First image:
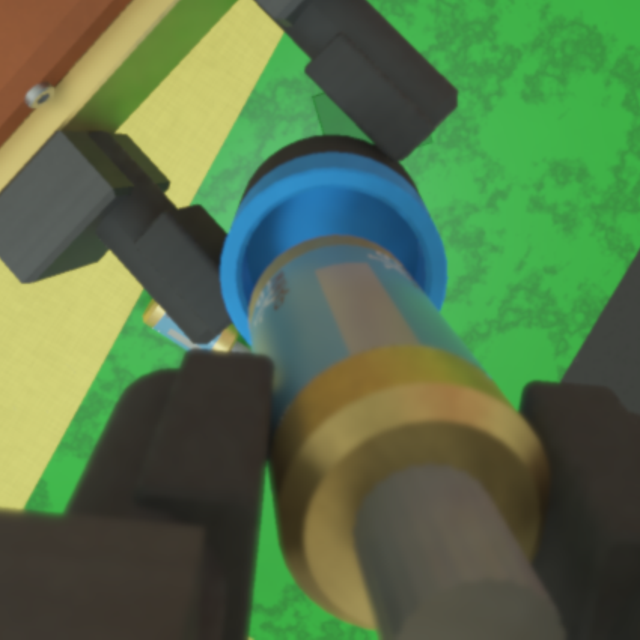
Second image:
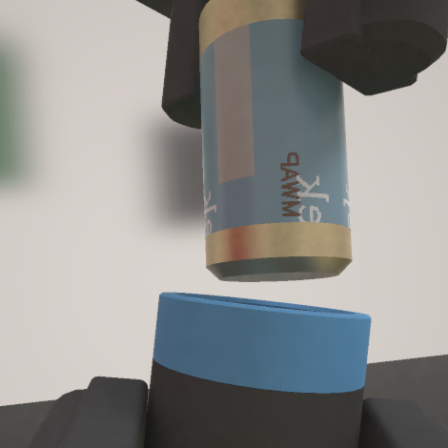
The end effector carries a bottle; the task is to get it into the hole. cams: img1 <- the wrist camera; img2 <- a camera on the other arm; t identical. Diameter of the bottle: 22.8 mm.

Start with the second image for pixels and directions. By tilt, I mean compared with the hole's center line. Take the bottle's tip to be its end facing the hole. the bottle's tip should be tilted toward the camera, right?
no

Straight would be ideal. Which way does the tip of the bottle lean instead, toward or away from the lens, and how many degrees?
Toward the lens, 2.9°

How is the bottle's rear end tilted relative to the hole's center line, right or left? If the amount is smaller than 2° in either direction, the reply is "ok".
left

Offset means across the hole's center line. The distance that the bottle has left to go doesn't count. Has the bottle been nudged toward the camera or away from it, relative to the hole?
Away from it
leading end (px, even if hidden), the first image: (331, 310)
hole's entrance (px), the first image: (333, 278)
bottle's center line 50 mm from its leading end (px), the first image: (444, 577)
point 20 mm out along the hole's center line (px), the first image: (336, 345)
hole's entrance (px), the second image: (262, 302)
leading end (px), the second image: (277, 277)
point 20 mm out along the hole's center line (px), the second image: (275, 175)
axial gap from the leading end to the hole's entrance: 4.2 mm
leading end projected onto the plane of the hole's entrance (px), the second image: (275, 303)
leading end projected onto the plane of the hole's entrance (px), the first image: (330, 297)
